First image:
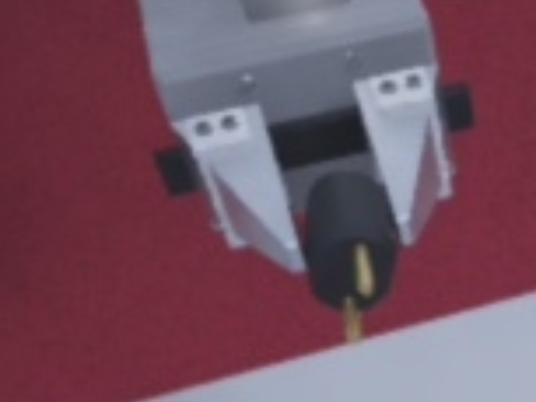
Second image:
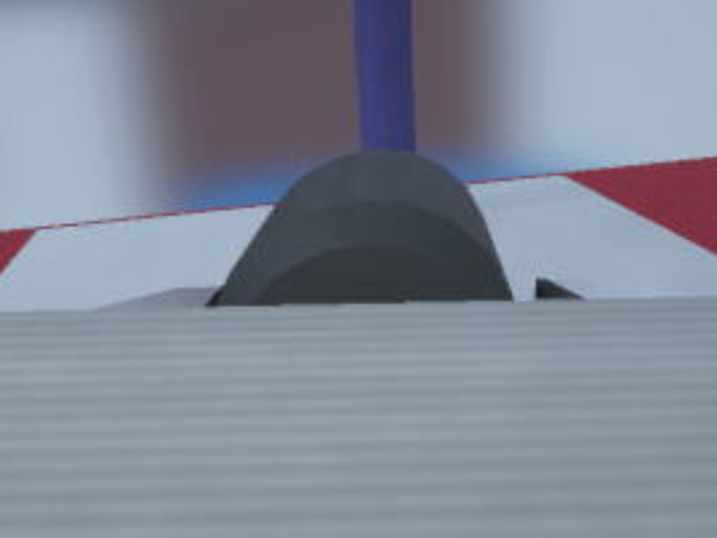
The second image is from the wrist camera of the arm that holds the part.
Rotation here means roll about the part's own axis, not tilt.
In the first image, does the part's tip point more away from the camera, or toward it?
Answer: Toward
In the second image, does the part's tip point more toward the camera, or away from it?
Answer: Away
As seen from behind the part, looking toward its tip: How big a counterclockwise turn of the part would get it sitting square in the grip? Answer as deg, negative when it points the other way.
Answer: -22
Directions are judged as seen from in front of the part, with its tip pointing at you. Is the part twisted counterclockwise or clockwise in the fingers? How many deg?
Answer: 22° clockwise
